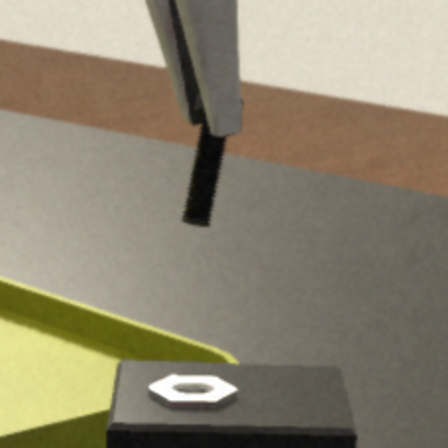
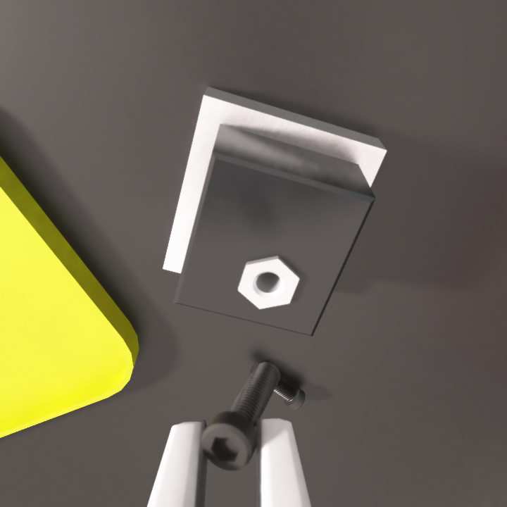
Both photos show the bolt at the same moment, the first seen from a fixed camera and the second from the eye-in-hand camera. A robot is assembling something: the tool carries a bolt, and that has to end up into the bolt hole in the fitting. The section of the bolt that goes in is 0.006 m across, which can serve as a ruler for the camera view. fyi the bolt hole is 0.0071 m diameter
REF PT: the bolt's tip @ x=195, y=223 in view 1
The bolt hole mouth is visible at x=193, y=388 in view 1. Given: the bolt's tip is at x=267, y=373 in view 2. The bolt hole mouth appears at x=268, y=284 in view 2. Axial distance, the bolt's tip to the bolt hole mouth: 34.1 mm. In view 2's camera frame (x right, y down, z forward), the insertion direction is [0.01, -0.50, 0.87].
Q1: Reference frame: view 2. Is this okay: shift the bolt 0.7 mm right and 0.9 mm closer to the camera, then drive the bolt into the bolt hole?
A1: Not yet. Tilt the bolt's tail end 16 degrees right and 15 degrees farther from the camera, pivoting on its tip. Then make that move, and push it straight in.
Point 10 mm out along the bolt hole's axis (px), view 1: x=195, y=340
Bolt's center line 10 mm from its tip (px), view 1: x=205, y=175
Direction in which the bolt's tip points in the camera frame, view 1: [-0.16, 0.97, -0.17]
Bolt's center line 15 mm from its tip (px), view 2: x=246, y=411
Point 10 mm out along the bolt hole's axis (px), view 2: x=269, y=305
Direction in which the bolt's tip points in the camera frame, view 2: [0.30, -0.25, 0.92]
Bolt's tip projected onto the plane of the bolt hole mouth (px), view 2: x=266, y=287
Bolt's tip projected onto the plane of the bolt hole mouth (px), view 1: x=187, y=387

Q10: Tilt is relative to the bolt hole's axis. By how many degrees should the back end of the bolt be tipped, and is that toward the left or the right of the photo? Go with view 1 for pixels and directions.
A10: 8°, toward the left.

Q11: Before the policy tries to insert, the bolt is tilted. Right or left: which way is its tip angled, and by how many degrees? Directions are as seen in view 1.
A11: Left, 8 degrees
